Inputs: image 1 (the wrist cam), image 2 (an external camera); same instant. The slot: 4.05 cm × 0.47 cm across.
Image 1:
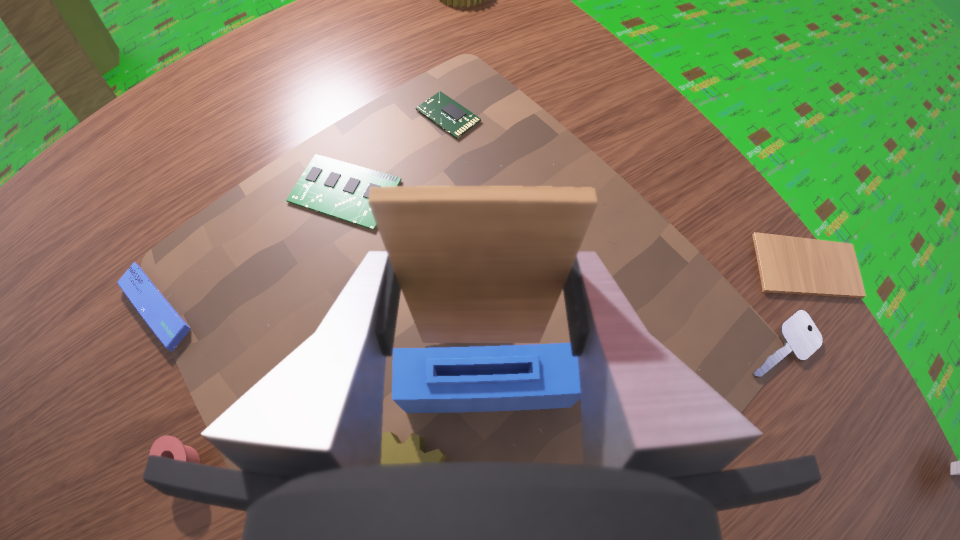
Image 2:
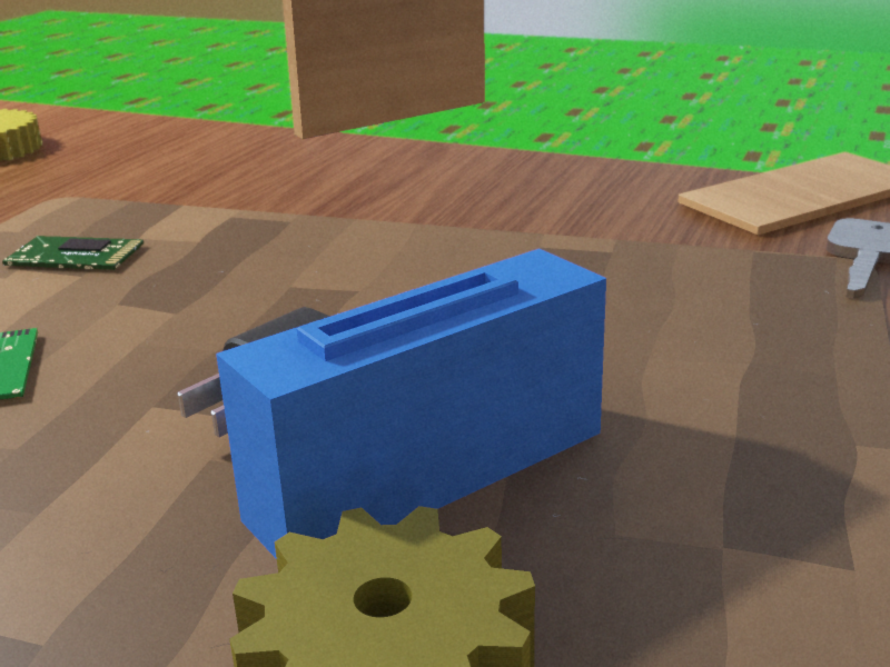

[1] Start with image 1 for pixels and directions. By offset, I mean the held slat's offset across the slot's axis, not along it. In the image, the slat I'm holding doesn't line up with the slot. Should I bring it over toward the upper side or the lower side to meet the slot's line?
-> lower
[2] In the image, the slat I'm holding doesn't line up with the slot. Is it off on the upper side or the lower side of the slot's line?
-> upper
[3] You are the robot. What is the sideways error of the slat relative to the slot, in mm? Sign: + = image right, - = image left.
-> -1 mm
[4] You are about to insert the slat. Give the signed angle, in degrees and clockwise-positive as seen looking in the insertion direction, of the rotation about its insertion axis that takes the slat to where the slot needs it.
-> -1.9°
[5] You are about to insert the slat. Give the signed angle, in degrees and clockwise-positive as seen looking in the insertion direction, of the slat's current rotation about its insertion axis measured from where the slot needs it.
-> +1.9°
